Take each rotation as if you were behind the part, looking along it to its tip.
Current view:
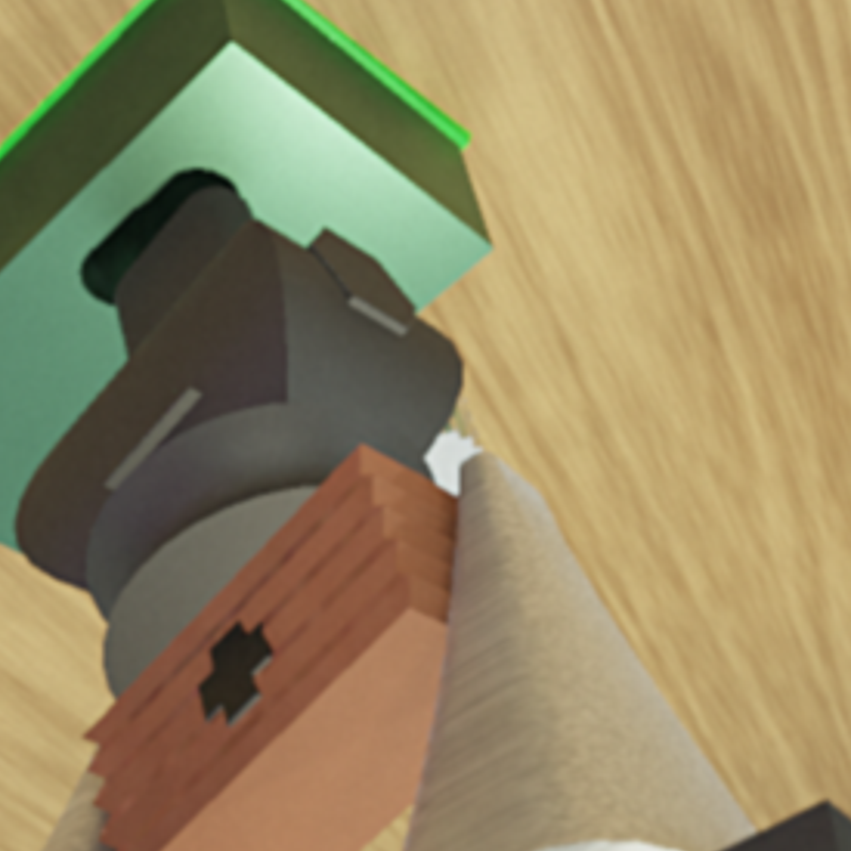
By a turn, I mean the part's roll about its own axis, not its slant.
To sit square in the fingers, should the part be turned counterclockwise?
No
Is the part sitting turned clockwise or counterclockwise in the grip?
Counterclockwise
